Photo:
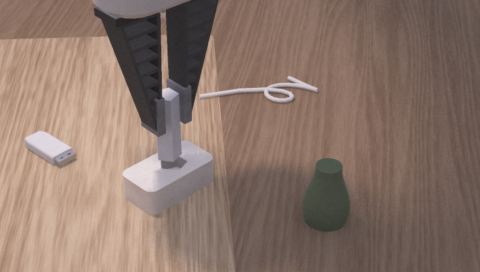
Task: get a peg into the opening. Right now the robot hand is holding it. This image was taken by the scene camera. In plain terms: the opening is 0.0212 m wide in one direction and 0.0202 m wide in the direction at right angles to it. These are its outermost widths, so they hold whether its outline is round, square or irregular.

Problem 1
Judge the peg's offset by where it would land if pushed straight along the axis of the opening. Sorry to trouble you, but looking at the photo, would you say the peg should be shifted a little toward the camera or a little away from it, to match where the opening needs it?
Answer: away
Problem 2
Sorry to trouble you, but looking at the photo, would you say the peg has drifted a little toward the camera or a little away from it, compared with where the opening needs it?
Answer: toward
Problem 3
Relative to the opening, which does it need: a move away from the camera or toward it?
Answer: away
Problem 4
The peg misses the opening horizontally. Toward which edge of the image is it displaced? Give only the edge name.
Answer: left
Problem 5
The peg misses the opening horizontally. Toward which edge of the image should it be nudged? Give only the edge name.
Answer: right
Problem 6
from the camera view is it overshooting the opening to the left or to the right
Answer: to the left
